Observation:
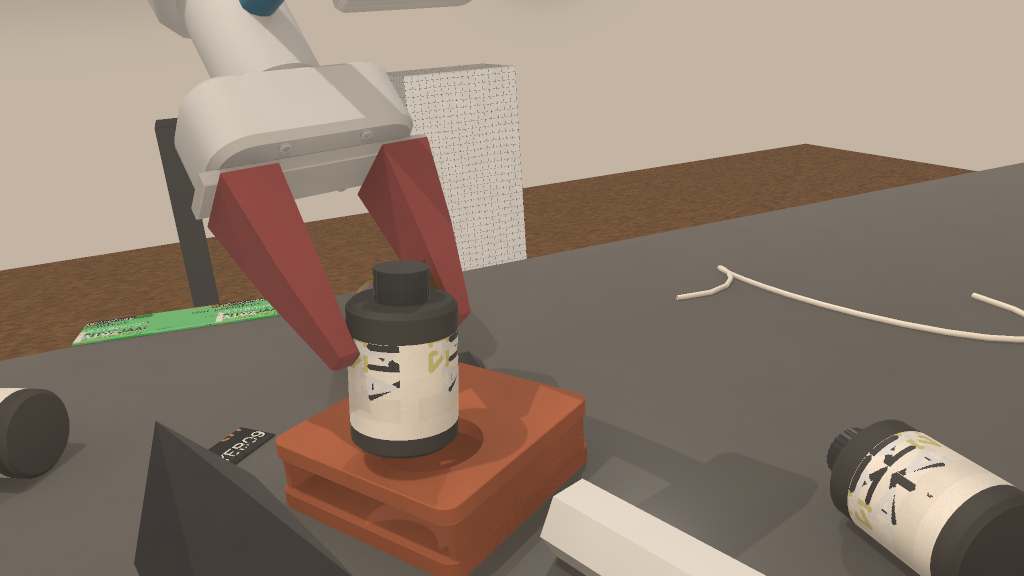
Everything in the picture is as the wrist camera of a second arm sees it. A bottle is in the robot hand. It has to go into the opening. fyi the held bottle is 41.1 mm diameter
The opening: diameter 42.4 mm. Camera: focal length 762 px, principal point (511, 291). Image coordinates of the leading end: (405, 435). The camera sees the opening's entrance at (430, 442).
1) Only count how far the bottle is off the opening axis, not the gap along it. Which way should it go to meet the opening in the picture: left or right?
Right
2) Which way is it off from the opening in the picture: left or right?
Left
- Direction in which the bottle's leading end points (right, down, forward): [-0.02, 0.96, 0.27]
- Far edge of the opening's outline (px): (426, 416)
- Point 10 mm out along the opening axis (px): (428, 420)
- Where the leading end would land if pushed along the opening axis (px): (407, 452)
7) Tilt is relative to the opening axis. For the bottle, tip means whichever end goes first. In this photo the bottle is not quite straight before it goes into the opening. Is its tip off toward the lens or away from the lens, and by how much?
Toward the lens, 3°
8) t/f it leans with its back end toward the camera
false
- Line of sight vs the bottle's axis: 64°
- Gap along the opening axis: 7.5 mm
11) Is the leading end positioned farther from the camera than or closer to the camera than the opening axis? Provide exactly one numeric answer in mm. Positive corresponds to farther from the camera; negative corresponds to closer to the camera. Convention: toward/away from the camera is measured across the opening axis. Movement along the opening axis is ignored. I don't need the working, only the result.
-5.2
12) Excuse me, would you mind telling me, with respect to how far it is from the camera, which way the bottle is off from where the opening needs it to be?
Too near the camera
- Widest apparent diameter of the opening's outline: 107 px
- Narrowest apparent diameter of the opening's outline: 54 px
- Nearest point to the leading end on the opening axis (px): (428, 425)
